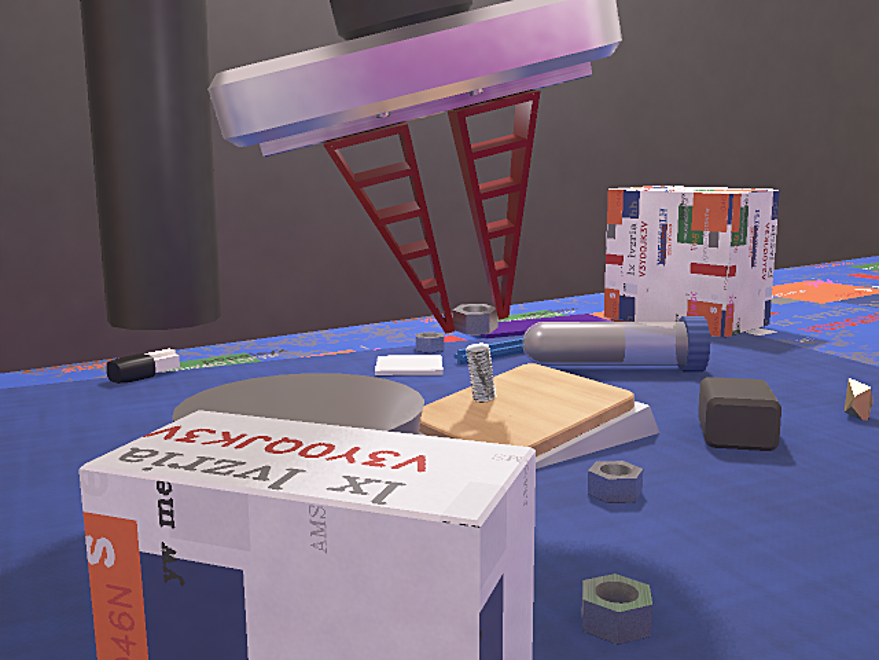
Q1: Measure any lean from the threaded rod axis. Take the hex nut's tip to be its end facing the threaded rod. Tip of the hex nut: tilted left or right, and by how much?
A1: Left by 7°
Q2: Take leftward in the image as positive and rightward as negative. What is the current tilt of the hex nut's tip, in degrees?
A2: 7°
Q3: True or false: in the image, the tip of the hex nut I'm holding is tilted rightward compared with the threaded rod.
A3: False
